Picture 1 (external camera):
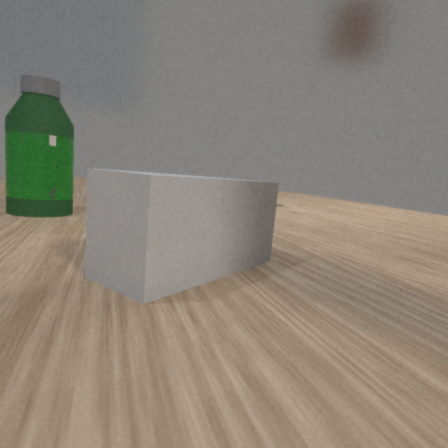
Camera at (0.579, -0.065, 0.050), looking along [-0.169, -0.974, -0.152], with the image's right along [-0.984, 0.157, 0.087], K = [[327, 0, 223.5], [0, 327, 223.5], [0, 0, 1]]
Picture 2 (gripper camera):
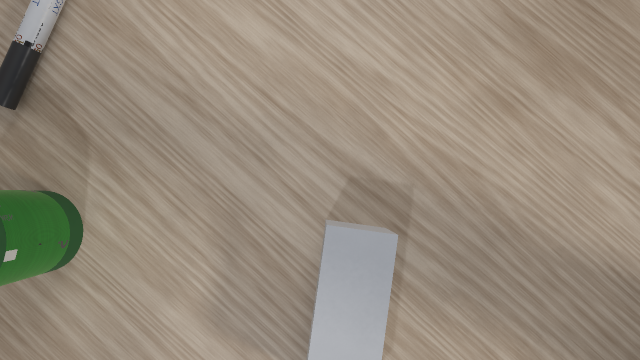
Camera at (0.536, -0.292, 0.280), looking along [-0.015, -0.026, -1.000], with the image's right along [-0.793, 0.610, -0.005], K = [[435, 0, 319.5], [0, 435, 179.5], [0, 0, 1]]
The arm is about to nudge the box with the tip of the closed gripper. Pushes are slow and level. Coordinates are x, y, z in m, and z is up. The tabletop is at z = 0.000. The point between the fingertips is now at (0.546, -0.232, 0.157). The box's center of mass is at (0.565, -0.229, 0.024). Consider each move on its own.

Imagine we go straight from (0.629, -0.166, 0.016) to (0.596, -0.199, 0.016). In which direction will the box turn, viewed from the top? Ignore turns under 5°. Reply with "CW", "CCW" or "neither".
neither

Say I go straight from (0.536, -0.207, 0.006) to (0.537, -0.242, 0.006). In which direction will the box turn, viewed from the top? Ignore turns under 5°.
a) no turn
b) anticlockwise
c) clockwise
b

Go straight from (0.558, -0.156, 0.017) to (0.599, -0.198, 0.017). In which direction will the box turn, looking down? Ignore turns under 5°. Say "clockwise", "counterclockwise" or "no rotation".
clockwise

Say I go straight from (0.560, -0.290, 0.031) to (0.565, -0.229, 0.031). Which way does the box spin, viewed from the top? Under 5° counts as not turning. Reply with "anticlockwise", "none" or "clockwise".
clockwise

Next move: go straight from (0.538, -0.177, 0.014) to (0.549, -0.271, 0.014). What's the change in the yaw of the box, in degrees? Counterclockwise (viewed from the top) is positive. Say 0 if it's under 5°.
31

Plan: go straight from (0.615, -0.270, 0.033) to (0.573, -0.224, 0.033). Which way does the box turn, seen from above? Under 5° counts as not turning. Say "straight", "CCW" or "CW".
CCW

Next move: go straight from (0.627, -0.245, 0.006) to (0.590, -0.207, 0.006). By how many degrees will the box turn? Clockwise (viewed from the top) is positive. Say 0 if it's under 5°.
-26

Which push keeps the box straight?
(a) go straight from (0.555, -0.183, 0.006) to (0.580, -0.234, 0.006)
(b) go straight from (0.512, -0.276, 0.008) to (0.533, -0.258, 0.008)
(b)

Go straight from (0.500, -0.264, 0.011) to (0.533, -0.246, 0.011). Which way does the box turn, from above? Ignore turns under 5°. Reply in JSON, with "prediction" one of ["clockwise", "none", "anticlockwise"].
{"prediction": "none"}

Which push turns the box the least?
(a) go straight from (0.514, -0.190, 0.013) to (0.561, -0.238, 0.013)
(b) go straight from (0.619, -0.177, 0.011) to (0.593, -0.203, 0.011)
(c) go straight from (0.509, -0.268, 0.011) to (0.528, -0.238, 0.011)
(b)

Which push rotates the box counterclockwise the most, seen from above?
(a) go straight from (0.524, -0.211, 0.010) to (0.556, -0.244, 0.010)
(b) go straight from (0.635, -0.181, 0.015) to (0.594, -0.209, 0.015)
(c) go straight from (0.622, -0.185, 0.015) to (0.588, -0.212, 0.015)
(a)
